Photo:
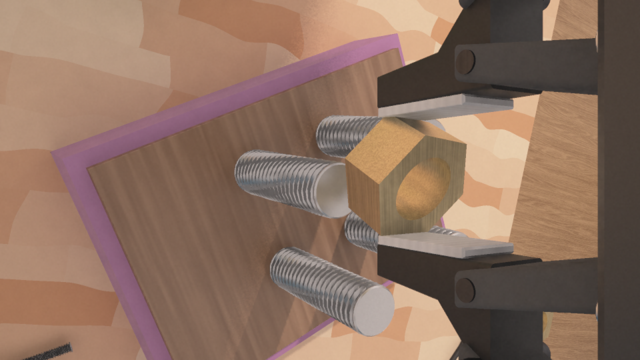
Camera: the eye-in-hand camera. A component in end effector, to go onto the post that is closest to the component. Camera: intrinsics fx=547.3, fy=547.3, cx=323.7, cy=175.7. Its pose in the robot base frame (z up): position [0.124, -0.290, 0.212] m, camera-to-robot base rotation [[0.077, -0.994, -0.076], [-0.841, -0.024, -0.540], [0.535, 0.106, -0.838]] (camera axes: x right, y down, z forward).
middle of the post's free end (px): x=338, y=191
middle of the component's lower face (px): x=388, y=164
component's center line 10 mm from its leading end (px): x=414, y=182
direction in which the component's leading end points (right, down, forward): [-0.53, -0.45, 0.72]
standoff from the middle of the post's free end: 15.5 mm
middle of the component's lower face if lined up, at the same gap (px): x=373, y=199
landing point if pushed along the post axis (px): x=352, y=159

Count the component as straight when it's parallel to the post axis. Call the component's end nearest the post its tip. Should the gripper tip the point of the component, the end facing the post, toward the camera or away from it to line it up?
Away from it

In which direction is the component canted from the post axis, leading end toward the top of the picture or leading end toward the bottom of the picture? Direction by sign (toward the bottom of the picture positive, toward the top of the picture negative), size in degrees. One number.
-20

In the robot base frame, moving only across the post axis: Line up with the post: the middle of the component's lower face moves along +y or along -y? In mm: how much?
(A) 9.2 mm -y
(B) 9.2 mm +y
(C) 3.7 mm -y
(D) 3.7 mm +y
D

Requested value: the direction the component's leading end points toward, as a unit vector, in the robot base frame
[0.35, 0.07, -0.93]

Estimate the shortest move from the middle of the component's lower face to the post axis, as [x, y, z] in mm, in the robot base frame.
[-8.8, 3.7, 0.0]

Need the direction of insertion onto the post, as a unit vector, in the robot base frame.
[0.00, 0.00, -1.00]

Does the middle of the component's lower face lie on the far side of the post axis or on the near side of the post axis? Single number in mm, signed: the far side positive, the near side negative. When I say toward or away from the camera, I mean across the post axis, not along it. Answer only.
2.6

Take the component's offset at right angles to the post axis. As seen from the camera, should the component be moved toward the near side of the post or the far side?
near

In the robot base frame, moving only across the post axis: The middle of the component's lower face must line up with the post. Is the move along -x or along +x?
-x

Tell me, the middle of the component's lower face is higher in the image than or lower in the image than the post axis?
higher

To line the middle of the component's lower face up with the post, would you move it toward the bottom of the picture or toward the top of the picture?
down
